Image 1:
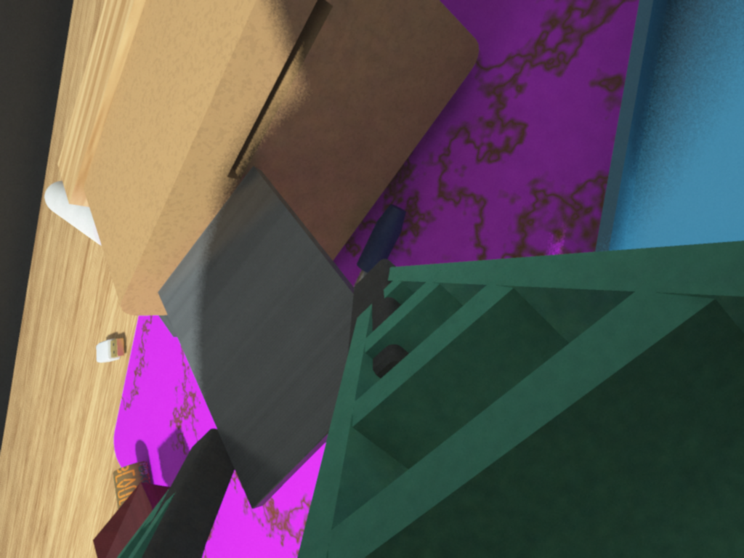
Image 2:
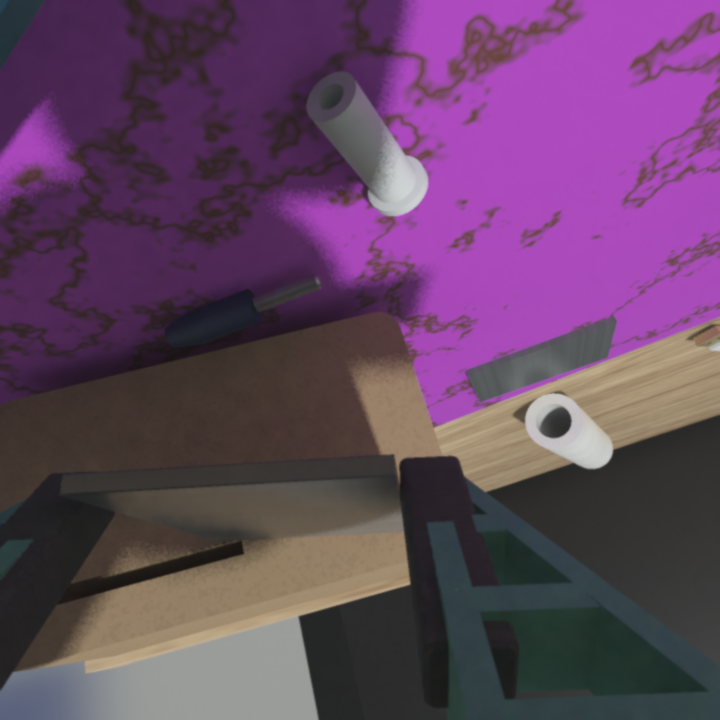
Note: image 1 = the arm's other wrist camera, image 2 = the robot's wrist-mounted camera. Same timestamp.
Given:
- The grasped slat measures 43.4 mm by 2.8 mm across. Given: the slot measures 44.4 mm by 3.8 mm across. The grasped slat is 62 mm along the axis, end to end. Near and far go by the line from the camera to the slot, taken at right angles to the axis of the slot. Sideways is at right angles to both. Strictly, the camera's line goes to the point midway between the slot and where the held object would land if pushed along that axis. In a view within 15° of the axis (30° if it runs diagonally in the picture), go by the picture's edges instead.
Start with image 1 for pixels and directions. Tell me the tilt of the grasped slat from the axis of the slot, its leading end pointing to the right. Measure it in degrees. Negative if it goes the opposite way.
-3
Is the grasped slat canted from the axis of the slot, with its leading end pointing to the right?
No
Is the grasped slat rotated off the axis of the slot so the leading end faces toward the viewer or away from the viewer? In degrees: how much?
Away, 3 degrees
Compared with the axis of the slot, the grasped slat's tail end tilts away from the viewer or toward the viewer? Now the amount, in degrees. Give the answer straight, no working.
Toward, 3 degrees
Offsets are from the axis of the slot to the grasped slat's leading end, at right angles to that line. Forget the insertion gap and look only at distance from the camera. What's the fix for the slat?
Move it toward the camera.
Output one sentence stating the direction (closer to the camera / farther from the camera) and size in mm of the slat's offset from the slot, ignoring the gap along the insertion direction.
The slat is 22.7 mm farther from the camera.
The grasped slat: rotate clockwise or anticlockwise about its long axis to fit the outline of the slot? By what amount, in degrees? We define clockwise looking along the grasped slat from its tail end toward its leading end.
Anticlockwise, 12 degrees
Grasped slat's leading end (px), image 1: [207, 233]
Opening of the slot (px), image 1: [275, 98]
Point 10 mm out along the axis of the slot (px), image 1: [294, 122]
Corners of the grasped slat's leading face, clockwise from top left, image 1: [252, 165], [261, 170], [167, 293], [157, 291]
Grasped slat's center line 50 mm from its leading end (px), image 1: [296, 385]
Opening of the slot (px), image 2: [146, 571]
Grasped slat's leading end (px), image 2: [310, 530]
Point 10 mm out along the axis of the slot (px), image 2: [129, 568]
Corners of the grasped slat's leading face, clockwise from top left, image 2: [217, 529], [405, 519], [405, 532], [216, 541]
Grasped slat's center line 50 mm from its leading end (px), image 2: [250, 491]
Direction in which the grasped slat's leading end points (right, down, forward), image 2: [0.09, 0.39, 0.92]
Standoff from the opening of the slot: 2.4 mm
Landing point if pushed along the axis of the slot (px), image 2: [311, 531]
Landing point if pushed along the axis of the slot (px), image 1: [204, 226]
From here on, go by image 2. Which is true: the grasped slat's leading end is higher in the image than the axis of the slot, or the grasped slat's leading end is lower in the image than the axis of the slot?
Higher
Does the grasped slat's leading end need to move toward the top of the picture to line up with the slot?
No
